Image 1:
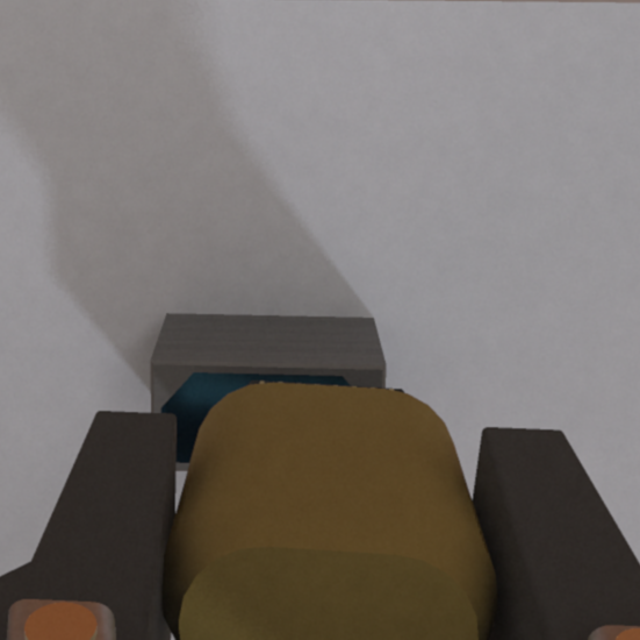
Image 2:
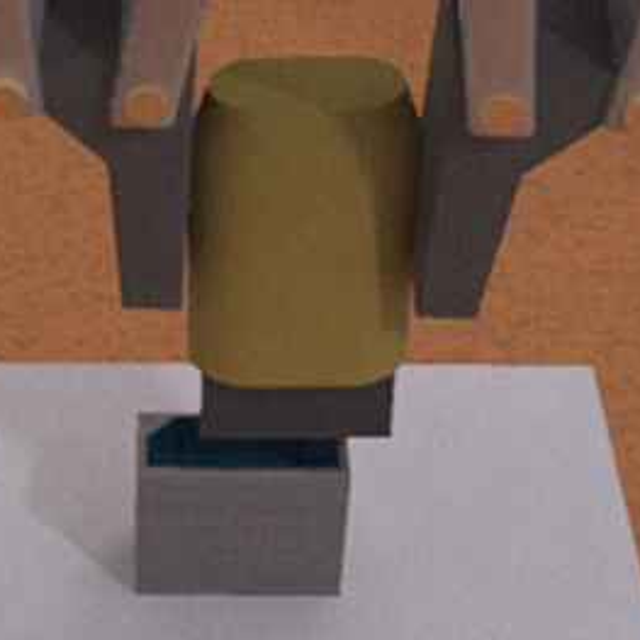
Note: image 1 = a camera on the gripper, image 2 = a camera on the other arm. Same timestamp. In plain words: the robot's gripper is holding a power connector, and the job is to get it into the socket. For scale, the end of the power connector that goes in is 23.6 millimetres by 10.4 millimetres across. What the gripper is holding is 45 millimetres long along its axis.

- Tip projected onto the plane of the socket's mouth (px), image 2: (292, 439)
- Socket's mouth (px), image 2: (242, 441)
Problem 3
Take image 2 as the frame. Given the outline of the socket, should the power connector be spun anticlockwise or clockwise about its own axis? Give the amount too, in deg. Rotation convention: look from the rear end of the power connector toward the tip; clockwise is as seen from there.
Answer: Anticlockwise, 1°
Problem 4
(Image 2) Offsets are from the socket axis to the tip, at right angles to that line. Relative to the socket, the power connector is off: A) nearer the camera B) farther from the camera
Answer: B
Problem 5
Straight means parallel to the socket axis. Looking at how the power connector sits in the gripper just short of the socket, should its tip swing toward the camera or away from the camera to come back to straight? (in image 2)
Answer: Its tip should swing 2° away from the camera.
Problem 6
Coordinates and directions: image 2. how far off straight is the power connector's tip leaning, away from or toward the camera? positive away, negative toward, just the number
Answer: -2°
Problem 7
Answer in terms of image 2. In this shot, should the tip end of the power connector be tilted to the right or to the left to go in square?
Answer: It should be tilted to the left.
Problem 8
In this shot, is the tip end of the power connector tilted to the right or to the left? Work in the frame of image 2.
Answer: It's tilted to the right.
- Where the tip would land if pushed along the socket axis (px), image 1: (322, 416)
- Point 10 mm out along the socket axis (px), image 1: (265, 453)
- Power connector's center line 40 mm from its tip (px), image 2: (305, 125)
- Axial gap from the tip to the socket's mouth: 3.7 mm
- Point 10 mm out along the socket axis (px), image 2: (245, 376)
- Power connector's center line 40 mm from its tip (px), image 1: (326, 600)
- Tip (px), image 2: (294, 415)
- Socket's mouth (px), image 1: (266, 420)
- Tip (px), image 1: (323, 428)
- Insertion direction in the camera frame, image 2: [0.04, 0.73, 0.68]
